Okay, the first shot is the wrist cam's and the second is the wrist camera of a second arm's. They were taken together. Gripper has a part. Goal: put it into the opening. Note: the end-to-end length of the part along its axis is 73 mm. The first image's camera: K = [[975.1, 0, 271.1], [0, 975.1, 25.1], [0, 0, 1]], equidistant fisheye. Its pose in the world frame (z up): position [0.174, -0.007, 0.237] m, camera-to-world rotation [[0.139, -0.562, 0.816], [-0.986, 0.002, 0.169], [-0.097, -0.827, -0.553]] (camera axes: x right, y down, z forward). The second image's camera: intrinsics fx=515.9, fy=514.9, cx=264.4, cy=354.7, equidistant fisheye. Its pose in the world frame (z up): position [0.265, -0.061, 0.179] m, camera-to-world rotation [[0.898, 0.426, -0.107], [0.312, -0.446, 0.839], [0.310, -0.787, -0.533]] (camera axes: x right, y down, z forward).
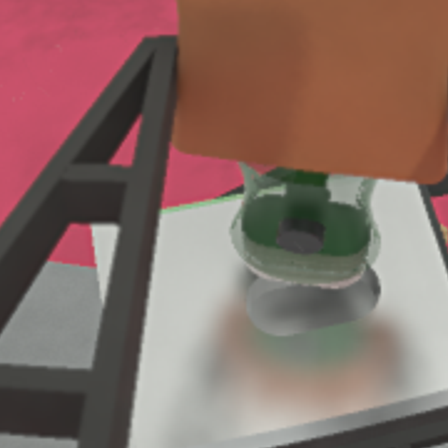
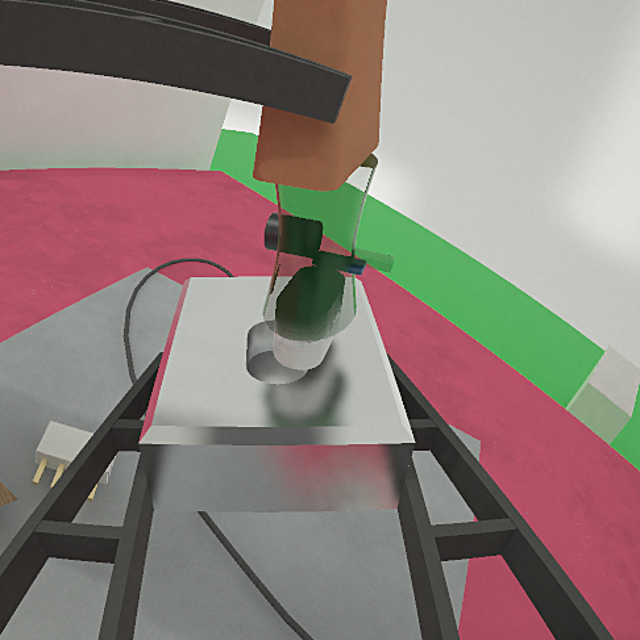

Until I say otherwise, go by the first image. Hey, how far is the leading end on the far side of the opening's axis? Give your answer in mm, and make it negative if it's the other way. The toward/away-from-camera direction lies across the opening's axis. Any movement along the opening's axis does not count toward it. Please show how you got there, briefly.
The first image: leading end at (304, 259), opening at (313, 295)
The second image: leading end at (306, 340), opening at (276, 349)
Let g be the gap along the axis, d the offset away from the first image's camera, and s the offset to the right in the first image
s ≈ -1.3 mm
In the first image it looks 4.8 mm out along the axis: 0.39 g + 0.92 d + 0.01 s = 4.8
In the second image it looks 1.4 mm out along the axis: 0.83 g - 0.12 d - 0.54 s = 1.4
Solving: g = 1.5 mm, d = 4.6 mm
So: +4.6
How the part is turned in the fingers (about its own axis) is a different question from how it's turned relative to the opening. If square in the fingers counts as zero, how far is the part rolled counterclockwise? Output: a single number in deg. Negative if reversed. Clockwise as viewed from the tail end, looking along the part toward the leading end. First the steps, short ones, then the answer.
Across its leading end, its midline runs from (247, 251) to (361, 266)
Square in the fingers, that would run from (246, 258) to (361, 259)
So it's rolled about 8° clockwise
So: -8
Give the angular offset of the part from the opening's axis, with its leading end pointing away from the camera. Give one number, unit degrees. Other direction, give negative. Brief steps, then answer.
Leading end at (304, 259)
30 mm back along its center line: (311, 130)
If it were straight, that would be at (305, 141)
The difference has a component of 12.1 px farther from the camera
At about 7.85 px/mm, that's 12.1 / 7.85 = 1.5 mm
Its tail end leans asin(1.5 / 30) = 3° that way, so its leading end points closer to the camera
So: -3
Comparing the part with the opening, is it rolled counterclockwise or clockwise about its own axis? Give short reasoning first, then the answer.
Across its leading end, its midline runs from (247, 251) to (361, 266)
Matched to the opening, that would run from (247, 270) to (360, 248)
So it's rolled about 21° clockwise
So: clockwise
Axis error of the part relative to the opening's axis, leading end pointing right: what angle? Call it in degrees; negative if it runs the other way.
-1
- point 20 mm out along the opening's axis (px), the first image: (315, 228)
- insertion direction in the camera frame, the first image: [0.02, 0.62, 0.78]
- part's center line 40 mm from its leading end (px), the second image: (332, 79)
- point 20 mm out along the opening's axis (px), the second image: (278, 230)
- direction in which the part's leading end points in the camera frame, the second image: [-0.04, 0.80, 0.59]
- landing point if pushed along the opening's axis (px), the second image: (306, 348)
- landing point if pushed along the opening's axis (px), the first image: (304, 264)
